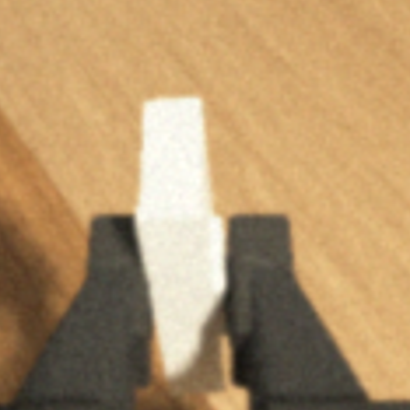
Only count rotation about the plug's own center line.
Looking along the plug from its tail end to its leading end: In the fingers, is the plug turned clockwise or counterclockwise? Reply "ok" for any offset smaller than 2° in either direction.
counterclockwise
